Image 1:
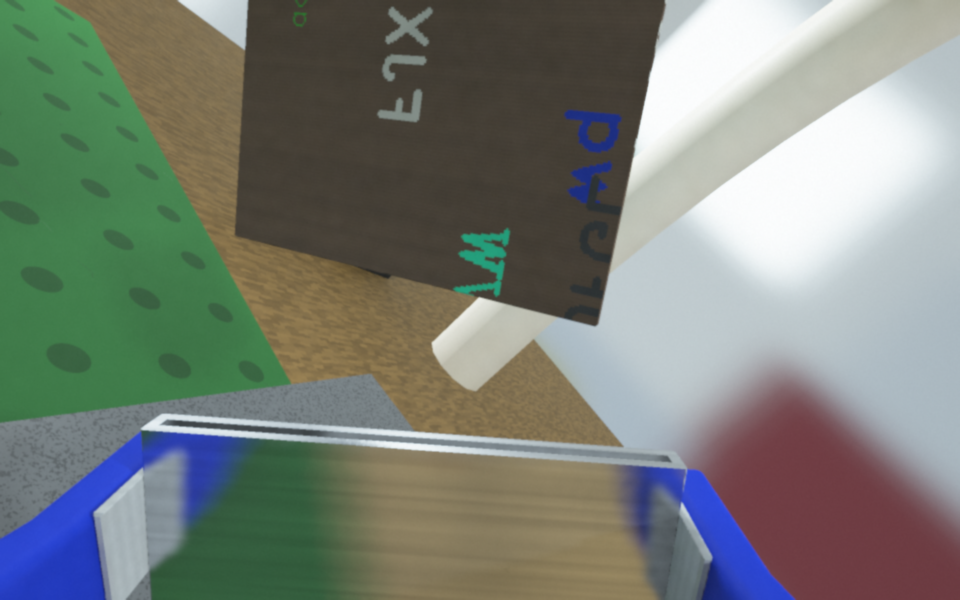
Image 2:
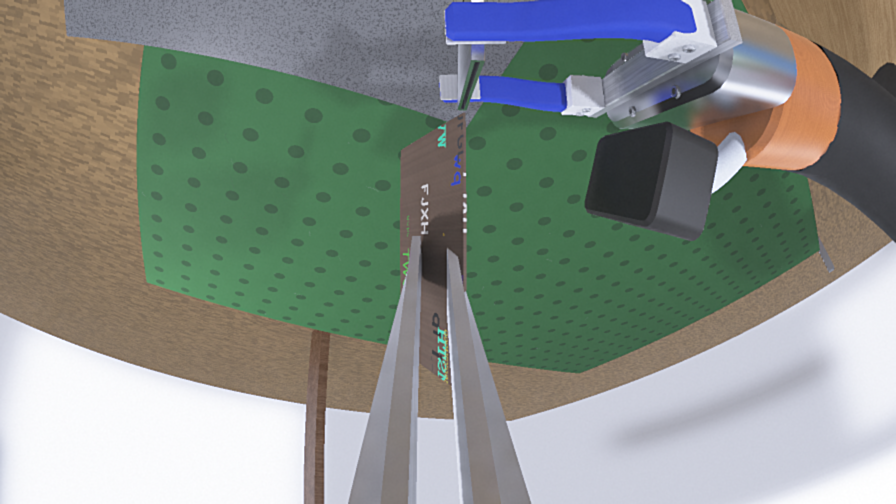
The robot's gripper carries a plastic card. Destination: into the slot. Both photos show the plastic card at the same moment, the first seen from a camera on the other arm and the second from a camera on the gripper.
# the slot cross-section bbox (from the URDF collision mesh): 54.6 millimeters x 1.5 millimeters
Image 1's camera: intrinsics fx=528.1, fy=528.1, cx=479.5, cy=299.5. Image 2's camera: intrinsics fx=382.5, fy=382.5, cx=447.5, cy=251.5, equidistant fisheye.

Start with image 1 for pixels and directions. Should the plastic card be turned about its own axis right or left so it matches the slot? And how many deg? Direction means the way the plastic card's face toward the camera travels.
Right, 24 degrees

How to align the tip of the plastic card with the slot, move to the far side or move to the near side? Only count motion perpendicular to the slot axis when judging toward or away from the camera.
Near side

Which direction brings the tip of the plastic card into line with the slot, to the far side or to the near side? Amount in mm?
Near side, 14.8 mm

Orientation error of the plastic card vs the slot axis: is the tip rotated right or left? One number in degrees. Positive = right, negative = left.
-4

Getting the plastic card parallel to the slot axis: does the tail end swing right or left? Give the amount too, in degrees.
Left, 4 degrees

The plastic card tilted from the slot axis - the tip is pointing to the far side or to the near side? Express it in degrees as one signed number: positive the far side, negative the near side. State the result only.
1

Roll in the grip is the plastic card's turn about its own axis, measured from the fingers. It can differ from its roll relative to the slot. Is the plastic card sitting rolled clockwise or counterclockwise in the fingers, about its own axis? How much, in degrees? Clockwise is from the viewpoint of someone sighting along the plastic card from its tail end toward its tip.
Clockwise, 24 degrees

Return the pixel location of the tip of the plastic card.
(389, 274)

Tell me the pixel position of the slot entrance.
(417, 440)

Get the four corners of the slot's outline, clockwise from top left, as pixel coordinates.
(166, 425), (174, 419), (660, 454), (664, 461)

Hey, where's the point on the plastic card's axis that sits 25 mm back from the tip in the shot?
(414, 67)

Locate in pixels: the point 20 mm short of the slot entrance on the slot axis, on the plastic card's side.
(427, 255)

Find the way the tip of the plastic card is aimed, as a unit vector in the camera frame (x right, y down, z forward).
[-0.15, 0.96, 0.21]

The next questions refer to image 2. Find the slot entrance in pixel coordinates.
(468, 90)

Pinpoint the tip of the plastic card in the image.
(427, 134)

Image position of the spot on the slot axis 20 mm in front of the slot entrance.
(467, 144)

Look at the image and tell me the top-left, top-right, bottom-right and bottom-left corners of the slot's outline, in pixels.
(474, 62), (479, 63), (464, 109), (460, 109)

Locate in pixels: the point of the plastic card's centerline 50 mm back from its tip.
(427, 272)

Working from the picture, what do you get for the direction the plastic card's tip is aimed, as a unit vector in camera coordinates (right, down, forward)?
[0.00, -1.00, -0.03]

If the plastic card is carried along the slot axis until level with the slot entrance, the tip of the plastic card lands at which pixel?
(428, 94)

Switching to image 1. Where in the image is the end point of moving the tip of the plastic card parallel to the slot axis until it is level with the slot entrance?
(385, 388)

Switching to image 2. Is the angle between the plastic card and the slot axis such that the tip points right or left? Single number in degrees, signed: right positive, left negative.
-1

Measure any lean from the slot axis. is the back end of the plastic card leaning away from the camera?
no

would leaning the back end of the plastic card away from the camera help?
yes
